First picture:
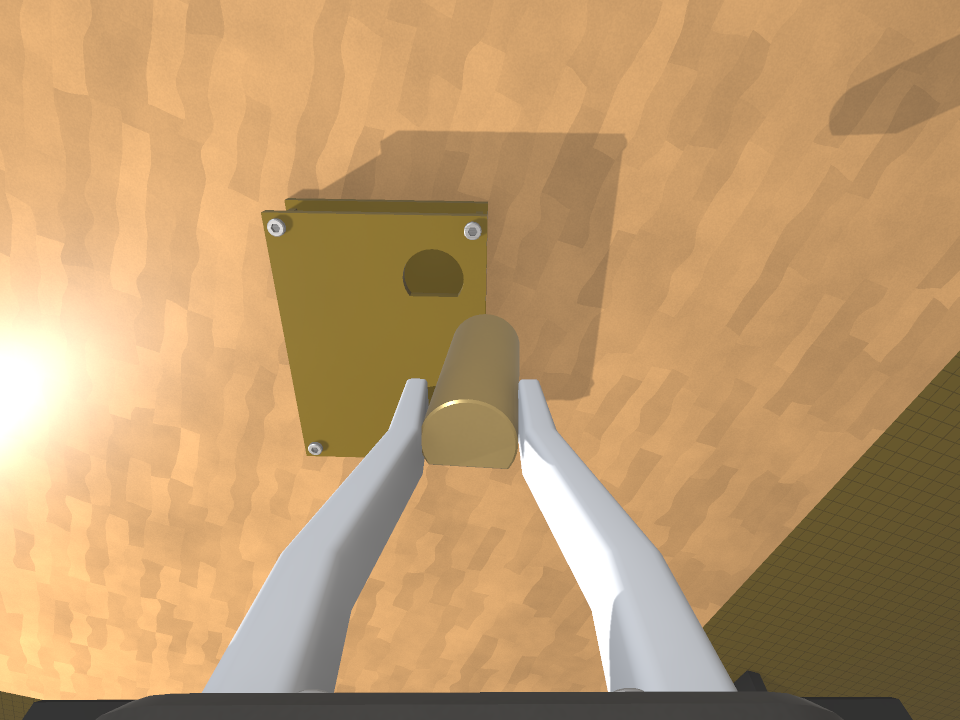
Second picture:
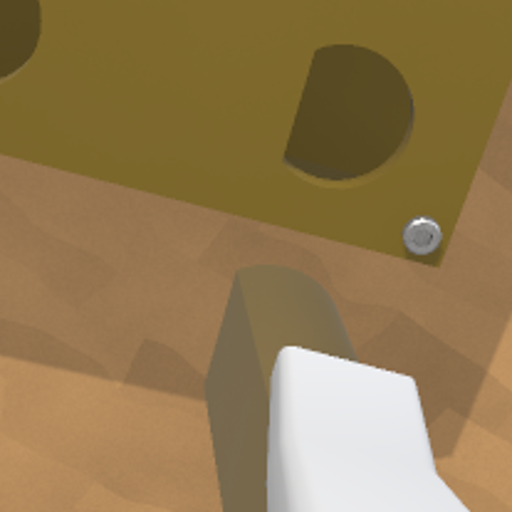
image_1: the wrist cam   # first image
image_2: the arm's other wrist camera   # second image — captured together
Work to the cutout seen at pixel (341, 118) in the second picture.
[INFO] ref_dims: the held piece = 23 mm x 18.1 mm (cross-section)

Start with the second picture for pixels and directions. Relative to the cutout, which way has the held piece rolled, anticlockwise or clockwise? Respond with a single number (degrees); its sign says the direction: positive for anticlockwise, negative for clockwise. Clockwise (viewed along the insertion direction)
0

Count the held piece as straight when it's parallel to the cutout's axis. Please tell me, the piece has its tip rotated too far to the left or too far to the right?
Too far to the left.

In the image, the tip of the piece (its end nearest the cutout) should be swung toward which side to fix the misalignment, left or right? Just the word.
right

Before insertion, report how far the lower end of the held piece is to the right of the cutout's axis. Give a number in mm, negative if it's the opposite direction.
-16.9

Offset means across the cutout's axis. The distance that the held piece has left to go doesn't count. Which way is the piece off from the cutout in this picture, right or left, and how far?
Left, 16.9 mm

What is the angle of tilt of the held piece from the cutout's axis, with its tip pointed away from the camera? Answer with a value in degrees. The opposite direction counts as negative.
1

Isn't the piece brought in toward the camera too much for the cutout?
No

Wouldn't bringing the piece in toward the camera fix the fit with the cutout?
Yes
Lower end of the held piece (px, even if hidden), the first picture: (485, 345)
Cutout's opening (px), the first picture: (433, 279)
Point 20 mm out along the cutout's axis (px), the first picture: (427, 296)
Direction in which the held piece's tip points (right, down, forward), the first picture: [0.08, -0.40, 0.91]
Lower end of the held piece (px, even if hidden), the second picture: (263, 336)
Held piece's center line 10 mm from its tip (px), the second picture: (271, 367)
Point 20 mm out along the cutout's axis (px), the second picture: (351, 157)
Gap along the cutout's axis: 42.8 mm
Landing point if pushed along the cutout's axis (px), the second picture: (257, 224)
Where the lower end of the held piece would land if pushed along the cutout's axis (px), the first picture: (487, 299)
